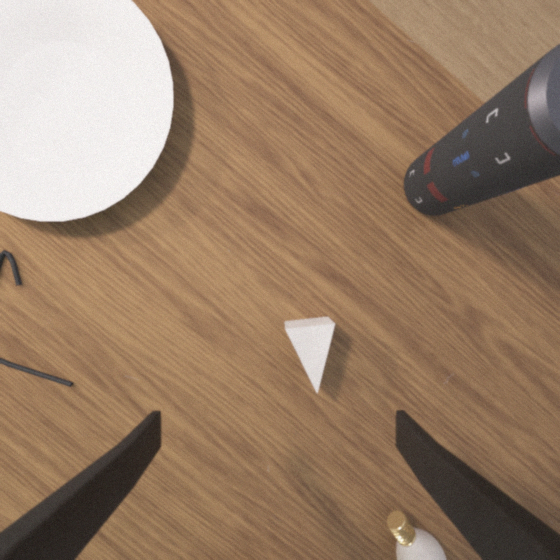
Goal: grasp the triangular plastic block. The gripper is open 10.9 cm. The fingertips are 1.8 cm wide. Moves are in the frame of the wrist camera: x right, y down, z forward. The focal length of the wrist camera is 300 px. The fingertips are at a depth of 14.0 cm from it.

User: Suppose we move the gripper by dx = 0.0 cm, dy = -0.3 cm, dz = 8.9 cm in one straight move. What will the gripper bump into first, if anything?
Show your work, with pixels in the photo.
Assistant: Path of the gripper's tip: (278, 429) to (278, 367)
Height above the table: 12.1 cm to 3.2 cm
Nothing is in the way.
Answer: Nothing

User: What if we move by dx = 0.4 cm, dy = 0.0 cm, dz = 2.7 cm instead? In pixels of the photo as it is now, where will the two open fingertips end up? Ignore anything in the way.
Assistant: (187, 405) and (383, 404)

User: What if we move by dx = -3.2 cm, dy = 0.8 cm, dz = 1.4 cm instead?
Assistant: (110, 430) and (323, 430)

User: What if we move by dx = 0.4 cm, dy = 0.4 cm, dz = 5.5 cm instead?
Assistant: (201, 393) and (369, 392)

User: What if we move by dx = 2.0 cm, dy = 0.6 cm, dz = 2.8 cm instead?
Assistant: (216, 414) and (411, 414)
